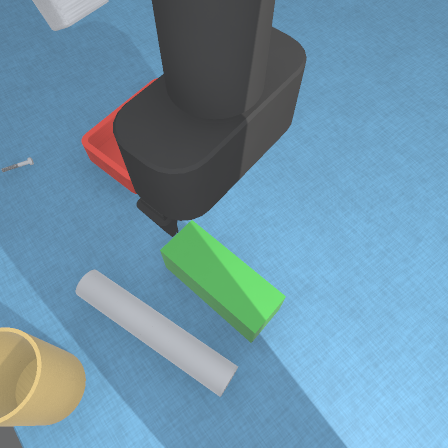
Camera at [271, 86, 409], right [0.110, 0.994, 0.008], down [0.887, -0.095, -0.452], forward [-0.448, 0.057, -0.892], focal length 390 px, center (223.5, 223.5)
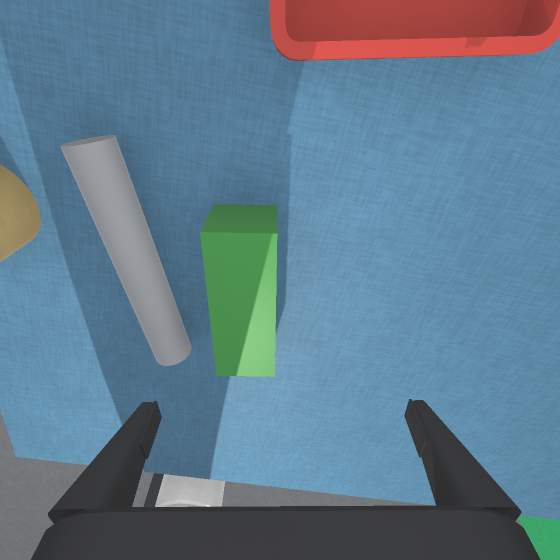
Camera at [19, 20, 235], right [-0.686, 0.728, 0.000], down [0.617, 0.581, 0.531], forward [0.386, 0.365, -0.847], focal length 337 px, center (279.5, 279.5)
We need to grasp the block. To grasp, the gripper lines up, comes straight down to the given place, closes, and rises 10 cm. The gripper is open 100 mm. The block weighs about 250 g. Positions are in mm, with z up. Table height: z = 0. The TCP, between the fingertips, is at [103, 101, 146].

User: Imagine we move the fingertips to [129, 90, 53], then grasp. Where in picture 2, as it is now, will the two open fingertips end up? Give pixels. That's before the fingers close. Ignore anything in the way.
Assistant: [166, 298] and [318, 297]

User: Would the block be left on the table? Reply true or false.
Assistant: true

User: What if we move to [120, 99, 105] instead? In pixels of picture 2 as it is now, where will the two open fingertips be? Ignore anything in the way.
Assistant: [162, 354] and [351, 353]

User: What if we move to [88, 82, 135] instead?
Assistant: [148, 346] and [401, 344]

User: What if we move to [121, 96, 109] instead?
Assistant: [155, 358] and [349, 357]

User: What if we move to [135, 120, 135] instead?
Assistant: [164, 435] and [368, 434]

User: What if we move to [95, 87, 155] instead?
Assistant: [131, 401] and [408, 399]

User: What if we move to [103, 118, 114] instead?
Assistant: [207, 369] and [406, 368]

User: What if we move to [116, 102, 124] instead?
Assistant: [161, 382] and [371, 381]

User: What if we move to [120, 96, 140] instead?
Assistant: [133, 410] and [363, 408]
